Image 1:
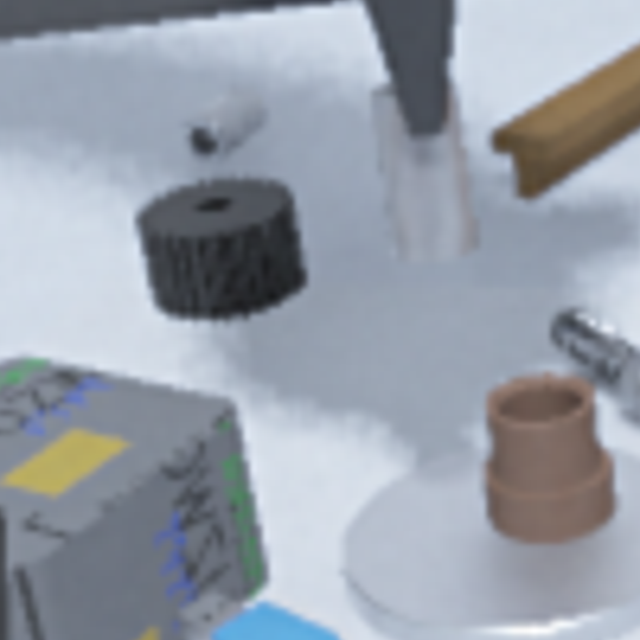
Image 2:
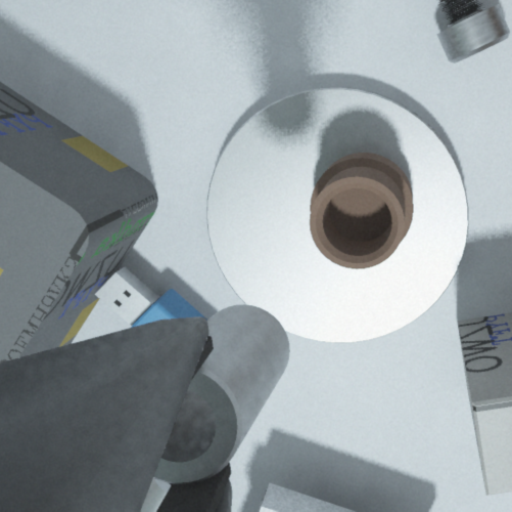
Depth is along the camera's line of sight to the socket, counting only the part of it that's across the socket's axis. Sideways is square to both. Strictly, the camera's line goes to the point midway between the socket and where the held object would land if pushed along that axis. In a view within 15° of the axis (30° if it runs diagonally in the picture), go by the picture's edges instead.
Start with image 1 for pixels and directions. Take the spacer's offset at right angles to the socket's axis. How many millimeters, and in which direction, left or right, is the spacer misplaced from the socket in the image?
14.7 mm, left
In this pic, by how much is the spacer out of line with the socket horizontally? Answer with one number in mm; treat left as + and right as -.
+14.7 mm
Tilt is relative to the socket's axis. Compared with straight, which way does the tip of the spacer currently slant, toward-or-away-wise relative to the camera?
Toward the camera
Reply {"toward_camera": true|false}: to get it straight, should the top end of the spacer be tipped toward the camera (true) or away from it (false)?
{"toward_camera": true}
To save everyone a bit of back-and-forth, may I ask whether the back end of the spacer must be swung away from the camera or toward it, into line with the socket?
Toward
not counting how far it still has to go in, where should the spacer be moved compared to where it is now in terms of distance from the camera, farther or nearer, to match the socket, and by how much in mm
farther, 11.4 mm
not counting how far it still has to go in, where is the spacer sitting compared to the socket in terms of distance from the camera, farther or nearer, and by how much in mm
nearer, 11.4 mm
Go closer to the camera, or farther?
Farther.
